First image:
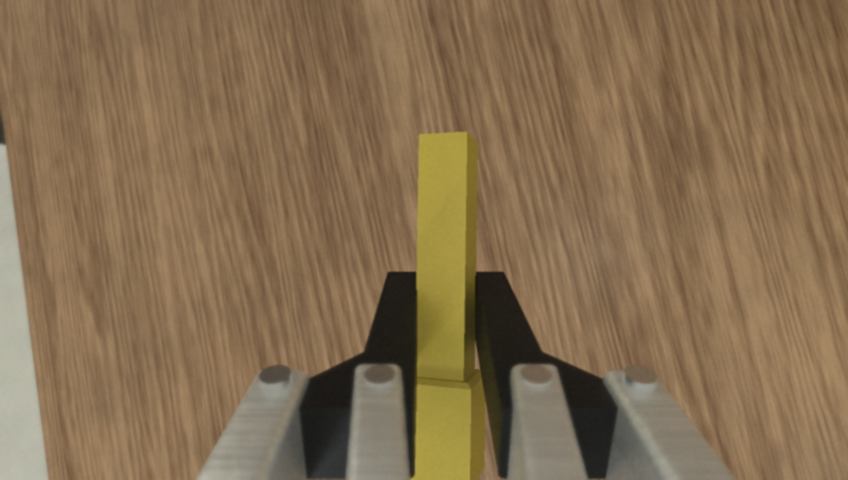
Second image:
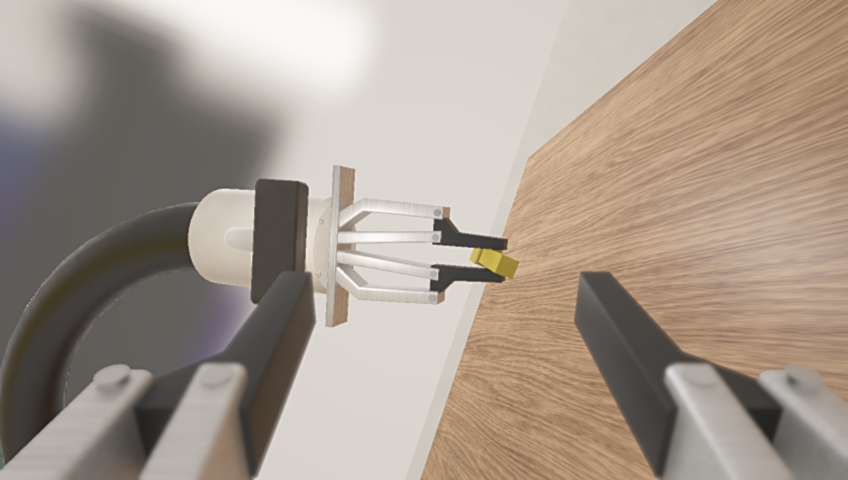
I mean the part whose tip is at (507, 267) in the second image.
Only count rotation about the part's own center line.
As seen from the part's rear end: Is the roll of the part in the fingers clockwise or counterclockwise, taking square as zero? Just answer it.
Counterclockwise
